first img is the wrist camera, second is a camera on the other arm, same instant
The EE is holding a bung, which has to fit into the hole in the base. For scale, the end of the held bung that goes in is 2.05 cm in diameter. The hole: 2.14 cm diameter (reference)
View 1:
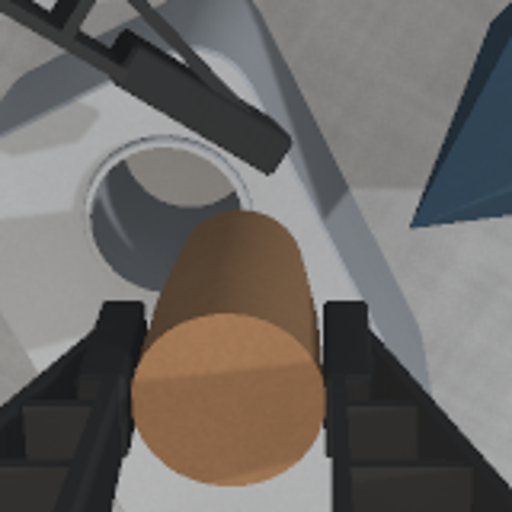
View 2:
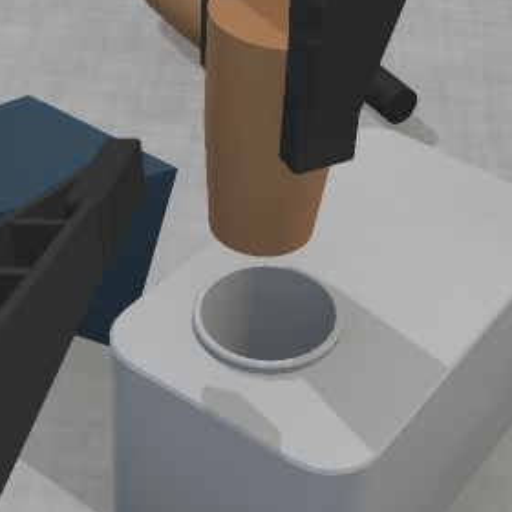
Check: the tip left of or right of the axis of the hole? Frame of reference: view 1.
right

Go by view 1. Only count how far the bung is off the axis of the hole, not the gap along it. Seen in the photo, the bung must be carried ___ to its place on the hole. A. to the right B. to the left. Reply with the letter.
B

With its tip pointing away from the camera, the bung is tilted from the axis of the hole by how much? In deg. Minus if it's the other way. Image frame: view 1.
-2

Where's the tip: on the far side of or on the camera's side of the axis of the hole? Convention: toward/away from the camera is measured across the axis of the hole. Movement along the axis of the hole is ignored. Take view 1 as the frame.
far side

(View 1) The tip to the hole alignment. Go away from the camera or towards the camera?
towards
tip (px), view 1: (241, 268)
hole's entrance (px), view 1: (166, 221)
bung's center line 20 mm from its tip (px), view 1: (235, 331)
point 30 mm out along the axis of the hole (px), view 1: (144, 301)
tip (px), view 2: (261, 223)
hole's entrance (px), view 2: (268, 311)
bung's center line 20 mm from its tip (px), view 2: (272, 120)
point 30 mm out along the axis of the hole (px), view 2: (280, 159)
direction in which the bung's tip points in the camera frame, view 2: [-0.16, 0.81, 0.56]
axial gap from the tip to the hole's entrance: 9 mm
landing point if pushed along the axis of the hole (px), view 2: (258, 264)
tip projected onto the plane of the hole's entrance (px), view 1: (244, 246)

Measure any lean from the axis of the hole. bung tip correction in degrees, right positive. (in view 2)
2
